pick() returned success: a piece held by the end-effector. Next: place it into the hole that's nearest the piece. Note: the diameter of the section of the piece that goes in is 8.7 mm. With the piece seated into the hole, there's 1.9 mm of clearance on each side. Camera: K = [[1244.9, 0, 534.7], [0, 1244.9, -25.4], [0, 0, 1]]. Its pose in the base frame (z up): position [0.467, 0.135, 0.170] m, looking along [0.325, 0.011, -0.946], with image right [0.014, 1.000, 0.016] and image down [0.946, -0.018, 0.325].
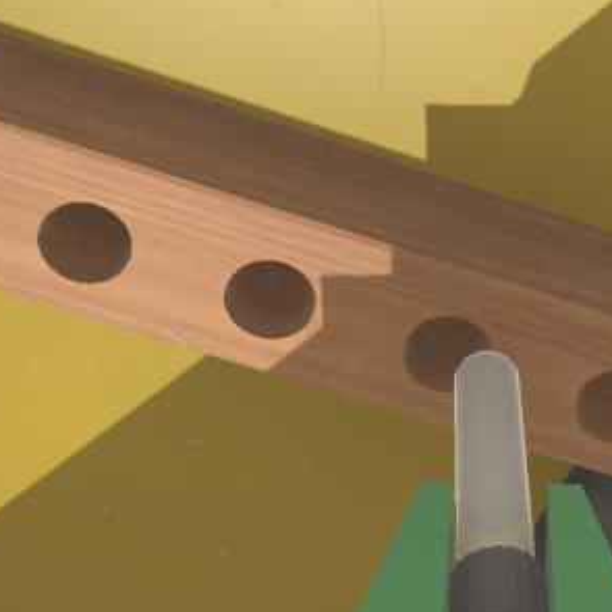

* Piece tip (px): (486, 375)
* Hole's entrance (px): (447, 354)
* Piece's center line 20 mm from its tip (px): (492, 483)
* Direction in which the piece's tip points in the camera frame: [-0.07, -0.35, 0.93]
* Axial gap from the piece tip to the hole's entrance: 5 mm
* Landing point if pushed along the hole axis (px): (487, 353)

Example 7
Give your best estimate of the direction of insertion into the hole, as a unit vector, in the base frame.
[0.00, 0.00, -1.00]

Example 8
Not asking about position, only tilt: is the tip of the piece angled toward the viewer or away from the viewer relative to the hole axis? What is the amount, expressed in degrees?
1.2 deg toward

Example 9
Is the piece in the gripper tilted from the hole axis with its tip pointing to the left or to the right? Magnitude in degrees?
3.2 deg left

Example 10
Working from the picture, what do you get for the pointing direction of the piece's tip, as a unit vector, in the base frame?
[-0.03, -0.05, -1.00]

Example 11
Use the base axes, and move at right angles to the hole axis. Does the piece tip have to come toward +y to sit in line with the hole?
No

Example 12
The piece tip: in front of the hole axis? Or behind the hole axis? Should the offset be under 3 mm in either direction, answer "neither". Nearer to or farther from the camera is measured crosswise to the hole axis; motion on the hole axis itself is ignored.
neither

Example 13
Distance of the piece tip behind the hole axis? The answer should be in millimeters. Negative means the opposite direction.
-1
